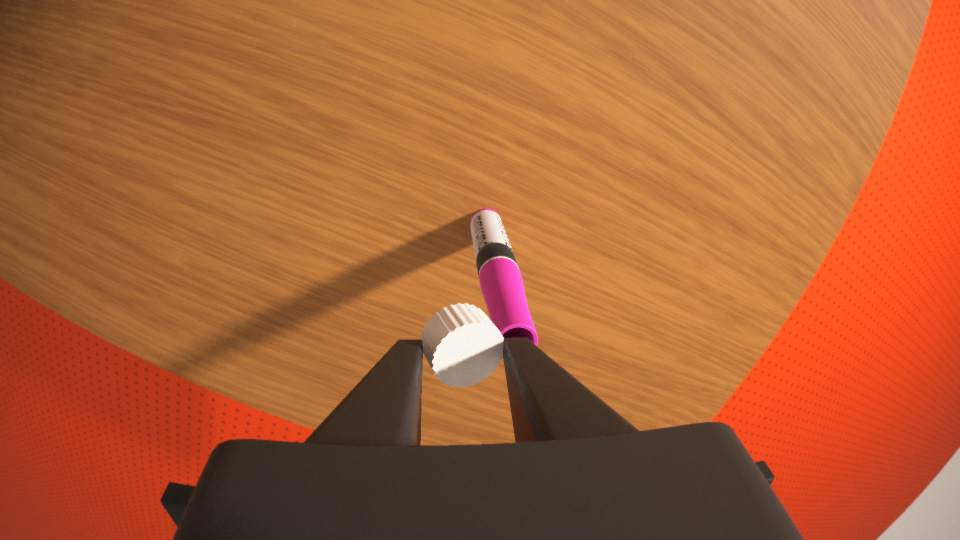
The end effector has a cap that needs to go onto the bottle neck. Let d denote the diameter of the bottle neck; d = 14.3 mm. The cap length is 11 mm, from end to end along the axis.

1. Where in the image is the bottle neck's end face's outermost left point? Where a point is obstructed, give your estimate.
(495, 346)
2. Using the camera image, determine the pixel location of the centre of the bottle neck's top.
(516, 342)
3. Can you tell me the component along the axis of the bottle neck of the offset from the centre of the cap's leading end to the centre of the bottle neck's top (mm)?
9.9 mm
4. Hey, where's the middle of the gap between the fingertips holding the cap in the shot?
(462, 345)
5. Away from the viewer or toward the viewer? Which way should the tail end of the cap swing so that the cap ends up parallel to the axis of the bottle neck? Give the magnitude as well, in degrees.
toward, 3.6 degrees
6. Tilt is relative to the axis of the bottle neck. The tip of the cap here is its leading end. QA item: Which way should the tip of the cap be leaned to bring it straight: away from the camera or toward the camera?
The tip should be leaned 3.6° away from the camera.
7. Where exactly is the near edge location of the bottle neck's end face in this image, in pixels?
(514, 324)
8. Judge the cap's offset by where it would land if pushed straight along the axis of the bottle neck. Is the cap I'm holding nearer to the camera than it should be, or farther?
It's nearer than it should be.
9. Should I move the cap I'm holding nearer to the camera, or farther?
I should move it farther.
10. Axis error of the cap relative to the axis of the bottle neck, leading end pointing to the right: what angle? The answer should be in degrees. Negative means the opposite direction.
-18.4
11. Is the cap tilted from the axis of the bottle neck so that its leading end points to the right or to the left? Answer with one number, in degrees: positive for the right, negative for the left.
-18.4
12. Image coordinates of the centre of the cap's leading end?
(455, 335)
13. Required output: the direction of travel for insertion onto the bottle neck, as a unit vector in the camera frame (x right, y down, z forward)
[-0.07, -0.42, 0.91]
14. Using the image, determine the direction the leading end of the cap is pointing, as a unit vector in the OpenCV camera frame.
[-0.39, -0.40, 0.83]
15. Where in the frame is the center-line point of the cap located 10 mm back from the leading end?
(468, 354)
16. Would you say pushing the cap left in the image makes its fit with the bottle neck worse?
Yes
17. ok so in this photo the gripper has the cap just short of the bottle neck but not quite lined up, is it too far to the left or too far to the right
too far to the left
